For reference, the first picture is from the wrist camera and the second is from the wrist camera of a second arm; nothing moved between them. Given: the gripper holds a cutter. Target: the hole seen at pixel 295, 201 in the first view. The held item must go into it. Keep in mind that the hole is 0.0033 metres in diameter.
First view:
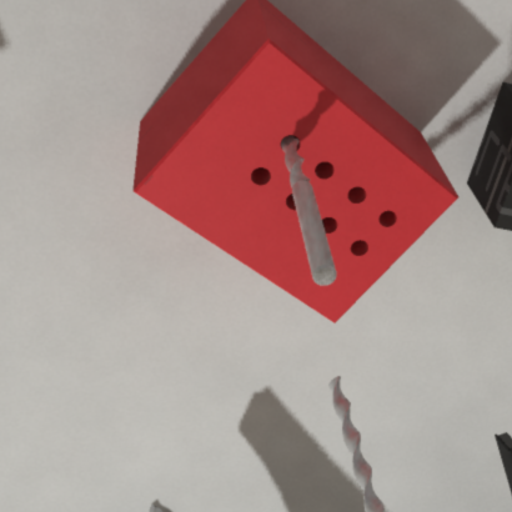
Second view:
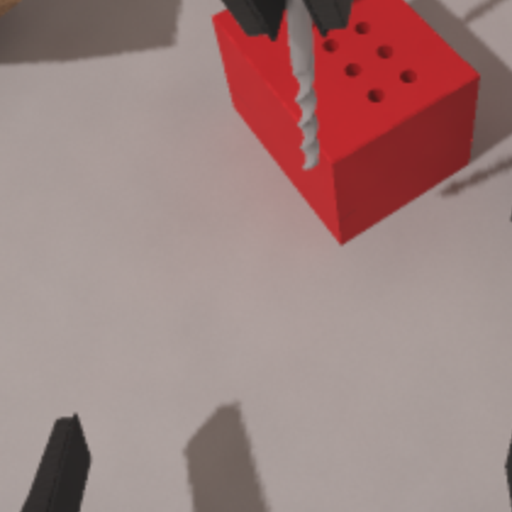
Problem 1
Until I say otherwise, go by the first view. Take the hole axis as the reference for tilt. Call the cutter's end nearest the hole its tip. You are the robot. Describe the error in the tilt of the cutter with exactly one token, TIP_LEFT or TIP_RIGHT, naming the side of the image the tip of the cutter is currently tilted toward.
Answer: TIP_LEFT

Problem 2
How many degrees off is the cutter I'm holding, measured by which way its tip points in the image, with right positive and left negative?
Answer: -3°

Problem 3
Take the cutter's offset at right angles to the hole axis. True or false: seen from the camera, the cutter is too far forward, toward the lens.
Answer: False

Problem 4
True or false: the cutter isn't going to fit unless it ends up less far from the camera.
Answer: True

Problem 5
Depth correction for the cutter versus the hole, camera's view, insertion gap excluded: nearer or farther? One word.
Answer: nearer

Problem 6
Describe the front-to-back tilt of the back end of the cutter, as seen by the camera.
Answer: Leaning away from the camera
